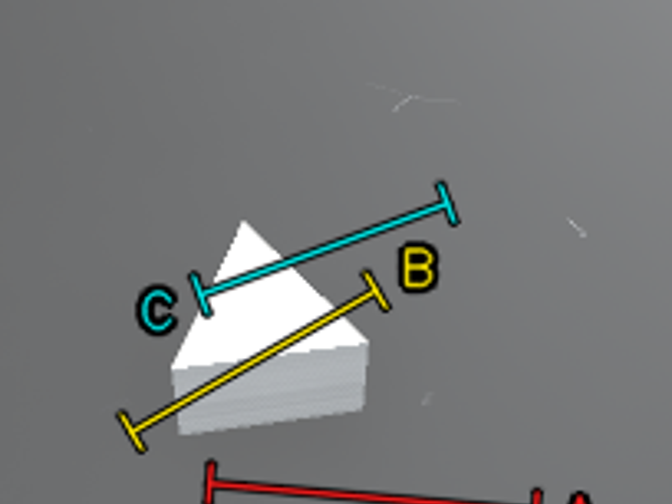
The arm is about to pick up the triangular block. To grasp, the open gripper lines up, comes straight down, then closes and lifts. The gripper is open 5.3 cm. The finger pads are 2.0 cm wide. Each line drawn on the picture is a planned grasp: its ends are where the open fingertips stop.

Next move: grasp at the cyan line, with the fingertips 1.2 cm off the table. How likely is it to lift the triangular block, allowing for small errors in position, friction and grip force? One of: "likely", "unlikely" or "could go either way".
unlikely
